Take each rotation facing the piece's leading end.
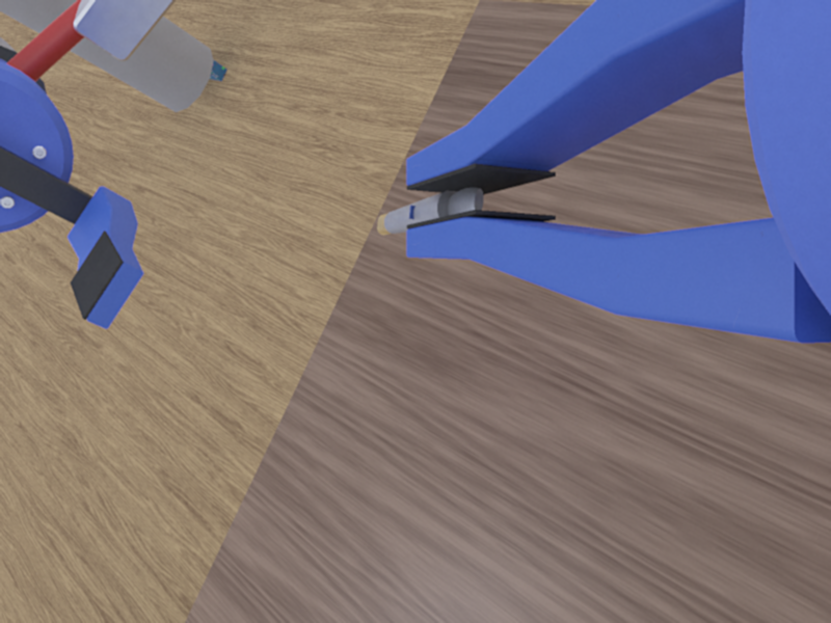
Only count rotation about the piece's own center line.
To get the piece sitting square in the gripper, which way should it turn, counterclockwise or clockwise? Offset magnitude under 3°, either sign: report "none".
Clockwise
